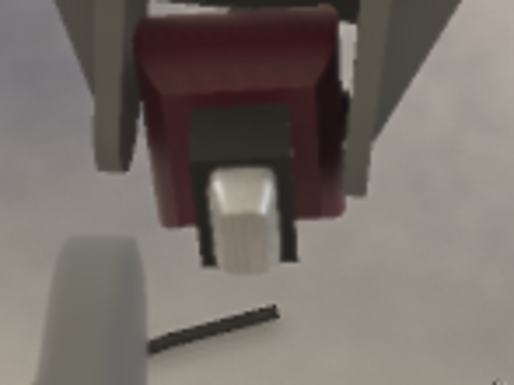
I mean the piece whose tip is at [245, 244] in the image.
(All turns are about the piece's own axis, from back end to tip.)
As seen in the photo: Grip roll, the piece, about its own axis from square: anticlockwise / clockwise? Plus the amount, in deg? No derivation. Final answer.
7° anticlockwise
